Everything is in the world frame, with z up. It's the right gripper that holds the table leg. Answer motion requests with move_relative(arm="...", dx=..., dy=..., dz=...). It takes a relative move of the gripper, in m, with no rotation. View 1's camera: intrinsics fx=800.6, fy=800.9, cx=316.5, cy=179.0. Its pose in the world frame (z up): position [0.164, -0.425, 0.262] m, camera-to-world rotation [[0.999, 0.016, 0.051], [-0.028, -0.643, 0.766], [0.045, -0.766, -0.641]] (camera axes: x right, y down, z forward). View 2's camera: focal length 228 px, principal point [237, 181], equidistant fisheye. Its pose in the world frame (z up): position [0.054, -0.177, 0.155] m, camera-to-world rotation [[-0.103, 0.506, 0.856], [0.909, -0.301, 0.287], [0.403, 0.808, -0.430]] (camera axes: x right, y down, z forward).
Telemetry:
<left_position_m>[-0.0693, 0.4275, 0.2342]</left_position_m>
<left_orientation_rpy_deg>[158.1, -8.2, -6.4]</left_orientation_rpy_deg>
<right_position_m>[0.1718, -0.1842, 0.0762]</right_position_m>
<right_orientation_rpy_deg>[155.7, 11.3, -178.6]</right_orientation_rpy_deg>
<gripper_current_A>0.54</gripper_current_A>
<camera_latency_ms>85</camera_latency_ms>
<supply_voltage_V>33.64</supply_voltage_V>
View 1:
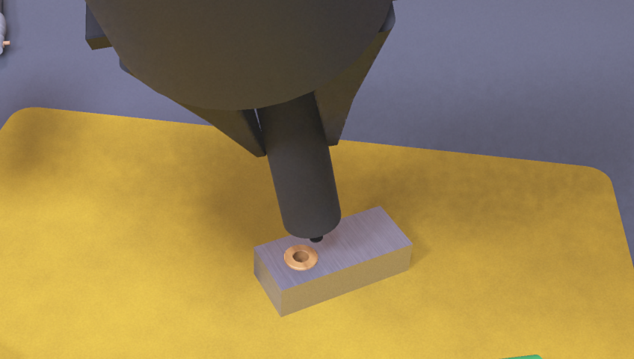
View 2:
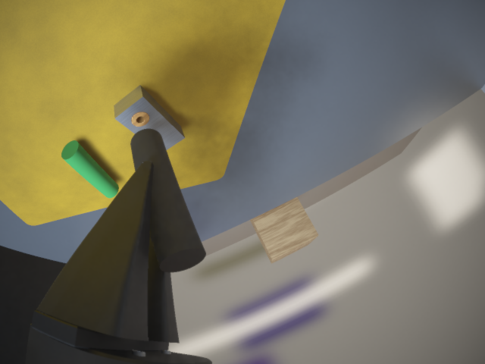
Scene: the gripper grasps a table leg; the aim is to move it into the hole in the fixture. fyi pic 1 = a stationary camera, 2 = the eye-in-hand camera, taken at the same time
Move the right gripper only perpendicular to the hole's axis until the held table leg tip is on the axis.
move_relative(arm="right", dx=-0.0061, dy=-0.0004, dz=0.0000)

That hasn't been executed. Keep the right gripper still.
move_relative(arm="right", dx=0.0000, dy=0.0000, dz=0.0000)
